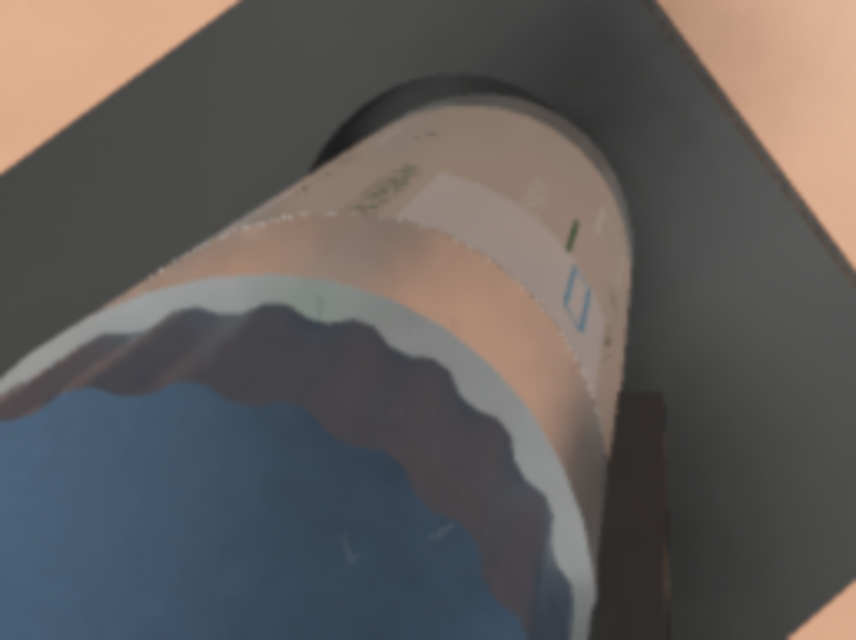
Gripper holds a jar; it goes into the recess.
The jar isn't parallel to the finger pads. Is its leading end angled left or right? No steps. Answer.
Left

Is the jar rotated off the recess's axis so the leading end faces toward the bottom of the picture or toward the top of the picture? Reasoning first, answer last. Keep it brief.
Leading end at [478, 248]
50 mm back along its center line: [389, 395]
If it were straight, that would be at [356, 378]
The difference has a component of 18.2 px toward the bottom of the picture
At about 10.05 px/mm, that's 18.2 / 10.05 = 1.8 mm
Its tail end leans asin(1.8 / 50) = 2° that way, so its leading end points toward the top of the picture
Answer: Up

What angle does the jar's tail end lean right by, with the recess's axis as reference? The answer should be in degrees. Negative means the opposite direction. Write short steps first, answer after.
Leading end at [478, 248]
50 mm back along its center line: [389, 395]
If it were straight, that would be at [356, 378]
The difference has a component of 33.2 px right
At about 9.33 px/mm, that's 33.2 / 9.33 = 3.6 mm
Its tail end leans asin(3.6 / 50) = 4° that way, so its leading end points left
Answer: 4
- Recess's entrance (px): [450, 235]
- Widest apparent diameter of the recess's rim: 334 px
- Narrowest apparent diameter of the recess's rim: 311 px
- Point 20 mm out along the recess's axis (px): [410, 271]
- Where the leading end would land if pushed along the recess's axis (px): [489, 237]
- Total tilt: 5°
